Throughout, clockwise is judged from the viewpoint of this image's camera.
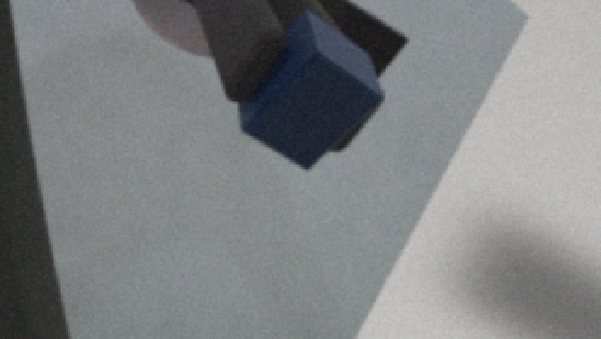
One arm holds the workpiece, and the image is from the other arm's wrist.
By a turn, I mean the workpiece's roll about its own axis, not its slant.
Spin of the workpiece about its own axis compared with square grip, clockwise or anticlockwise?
clockwise
